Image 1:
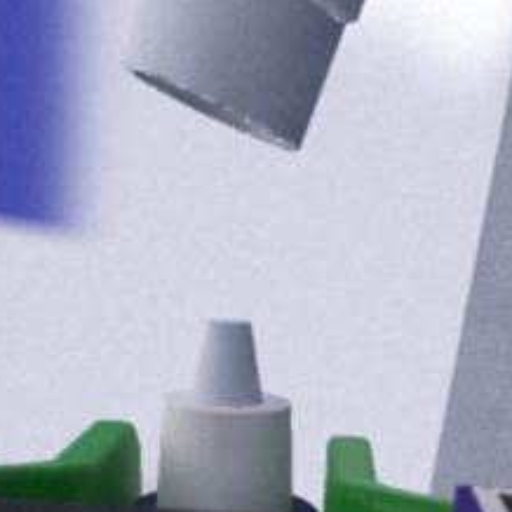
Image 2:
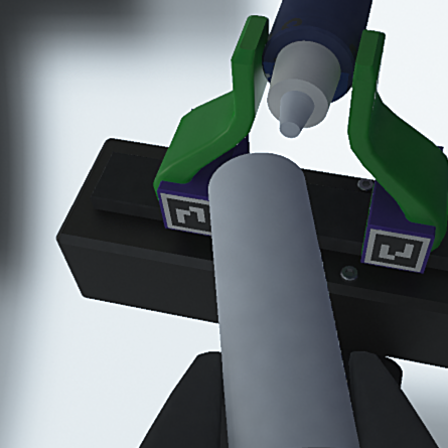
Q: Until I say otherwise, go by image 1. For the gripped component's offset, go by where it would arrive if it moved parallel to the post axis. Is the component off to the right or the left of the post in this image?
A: The left
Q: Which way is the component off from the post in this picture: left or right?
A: left
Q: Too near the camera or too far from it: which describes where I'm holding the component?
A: Too far from it.
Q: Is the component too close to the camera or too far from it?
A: Too far
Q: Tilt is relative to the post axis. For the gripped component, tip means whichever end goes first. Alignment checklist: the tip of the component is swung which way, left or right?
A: left
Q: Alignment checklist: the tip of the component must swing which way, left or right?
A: right
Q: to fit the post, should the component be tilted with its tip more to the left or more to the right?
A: right
